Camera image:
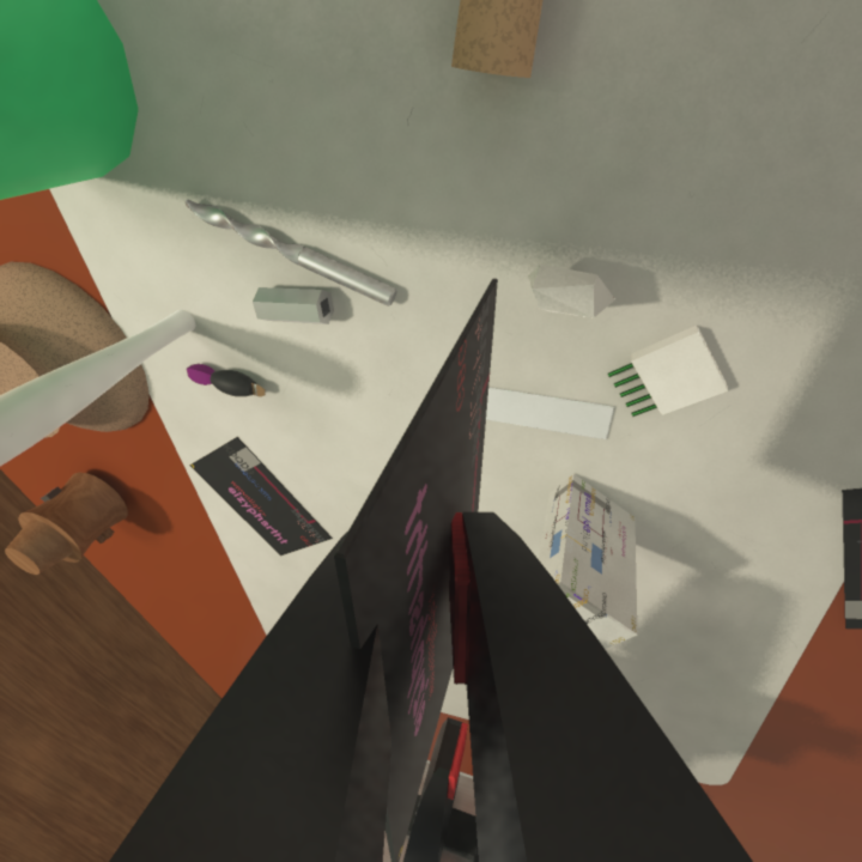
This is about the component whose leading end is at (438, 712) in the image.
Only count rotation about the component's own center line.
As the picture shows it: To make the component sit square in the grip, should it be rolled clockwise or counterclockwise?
counterclockwise
